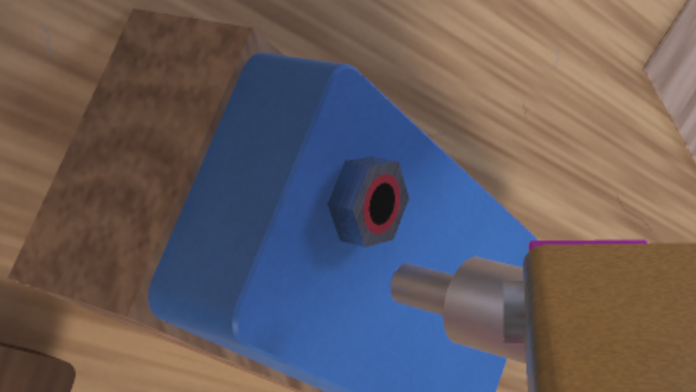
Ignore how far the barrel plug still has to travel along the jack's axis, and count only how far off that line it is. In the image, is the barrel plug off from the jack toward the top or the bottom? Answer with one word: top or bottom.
bottom
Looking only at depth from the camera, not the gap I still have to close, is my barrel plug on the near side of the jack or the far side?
It's on the near side.
